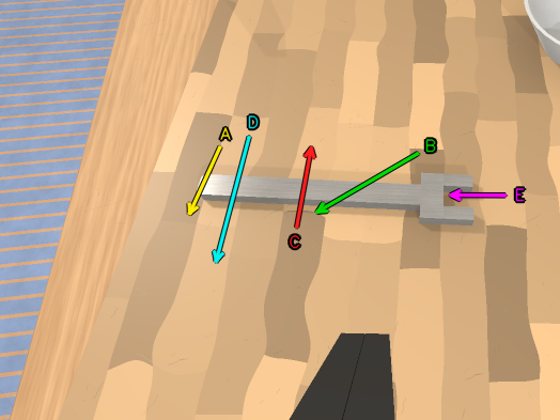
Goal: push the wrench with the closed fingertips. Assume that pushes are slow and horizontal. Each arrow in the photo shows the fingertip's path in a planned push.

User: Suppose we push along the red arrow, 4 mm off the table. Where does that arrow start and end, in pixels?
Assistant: From (296, 226) to (311, 148)

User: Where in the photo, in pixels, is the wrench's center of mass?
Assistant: (349, 194)

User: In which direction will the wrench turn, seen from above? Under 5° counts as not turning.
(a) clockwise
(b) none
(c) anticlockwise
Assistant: a
